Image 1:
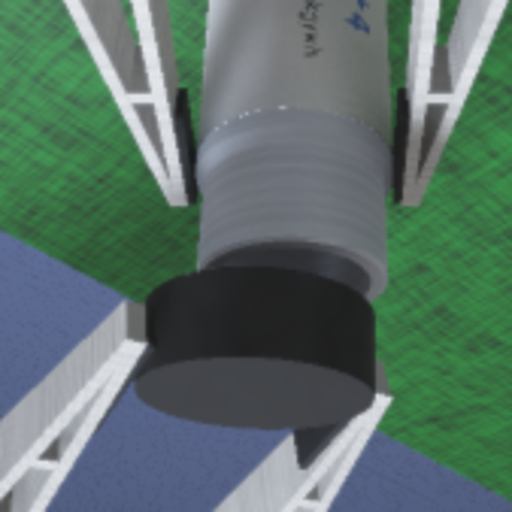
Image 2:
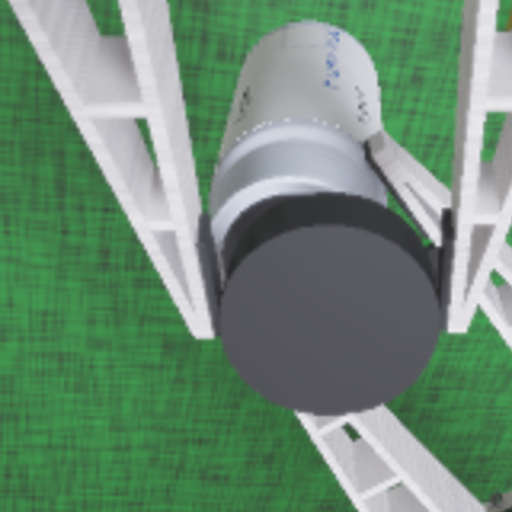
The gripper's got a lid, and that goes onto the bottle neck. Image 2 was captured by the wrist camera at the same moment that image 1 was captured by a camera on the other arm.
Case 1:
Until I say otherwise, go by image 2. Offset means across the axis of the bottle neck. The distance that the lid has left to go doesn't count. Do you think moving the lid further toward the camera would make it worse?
No

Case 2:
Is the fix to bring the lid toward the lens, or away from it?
Toward the lens, 1 mm.

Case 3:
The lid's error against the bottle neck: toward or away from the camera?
Away

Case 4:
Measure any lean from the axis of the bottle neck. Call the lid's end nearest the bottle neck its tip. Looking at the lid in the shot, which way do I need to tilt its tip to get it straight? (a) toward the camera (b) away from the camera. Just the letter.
a

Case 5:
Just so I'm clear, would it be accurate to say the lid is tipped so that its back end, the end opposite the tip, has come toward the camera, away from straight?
Yes

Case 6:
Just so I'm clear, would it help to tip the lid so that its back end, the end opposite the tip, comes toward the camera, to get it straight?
No

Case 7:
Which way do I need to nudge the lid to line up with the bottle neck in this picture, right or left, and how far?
Left, 7 mm
